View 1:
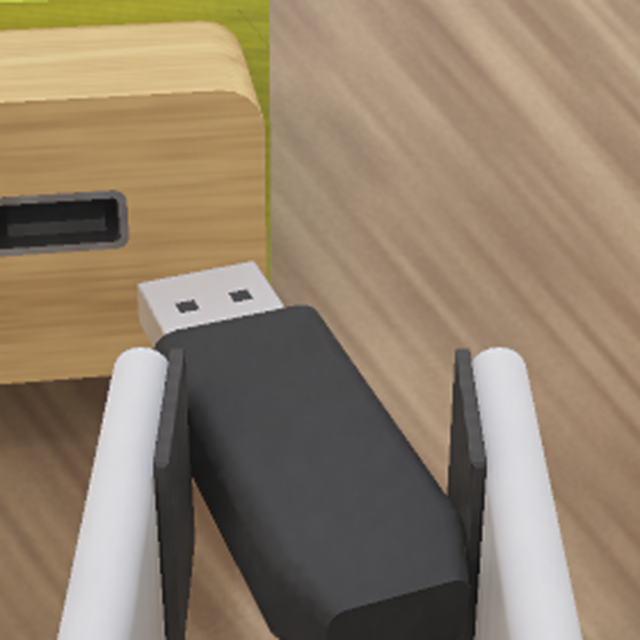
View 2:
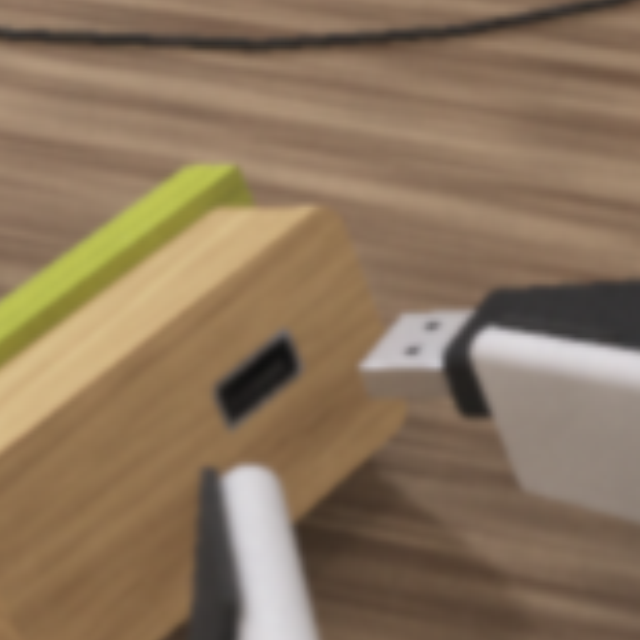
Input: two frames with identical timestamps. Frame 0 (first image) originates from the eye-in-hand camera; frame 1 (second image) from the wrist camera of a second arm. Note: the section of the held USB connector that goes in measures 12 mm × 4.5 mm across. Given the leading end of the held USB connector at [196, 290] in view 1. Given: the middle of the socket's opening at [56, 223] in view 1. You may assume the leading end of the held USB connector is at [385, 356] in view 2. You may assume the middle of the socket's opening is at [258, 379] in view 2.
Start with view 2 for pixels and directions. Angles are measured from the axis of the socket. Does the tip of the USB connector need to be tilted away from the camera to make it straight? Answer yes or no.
yes
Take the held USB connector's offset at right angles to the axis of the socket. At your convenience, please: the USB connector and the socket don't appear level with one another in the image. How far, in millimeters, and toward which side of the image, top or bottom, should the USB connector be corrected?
Toward the bottom, 4 mm
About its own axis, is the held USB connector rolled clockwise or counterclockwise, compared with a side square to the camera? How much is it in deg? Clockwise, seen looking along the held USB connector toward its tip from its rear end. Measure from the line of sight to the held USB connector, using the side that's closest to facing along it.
Counterclockwise, 32°
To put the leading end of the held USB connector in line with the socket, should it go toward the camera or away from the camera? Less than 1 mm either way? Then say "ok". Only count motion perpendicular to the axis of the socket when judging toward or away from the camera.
Toward
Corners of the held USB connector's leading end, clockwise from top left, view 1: [135, 282], [254, 259], [255, 298], [138, 321]
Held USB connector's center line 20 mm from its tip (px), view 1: [265, 406]
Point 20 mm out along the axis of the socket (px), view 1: [61, 331]
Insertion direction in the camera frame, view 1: [-0.16, -0.55, 0.82]
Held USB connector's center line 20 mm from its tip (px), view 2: [542, 350]
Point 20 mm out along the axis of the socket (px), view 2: [384, 392]
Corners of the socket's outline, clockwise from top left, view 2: [216, 390], [285, 334], [299, 368], [231, 425]
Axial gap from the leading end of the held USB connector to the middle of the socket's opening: 7 mm
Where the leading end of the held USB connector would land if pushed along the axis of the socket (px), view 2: [340, 352]
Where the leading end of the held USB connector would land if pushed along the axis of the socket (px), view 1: [189, 252]
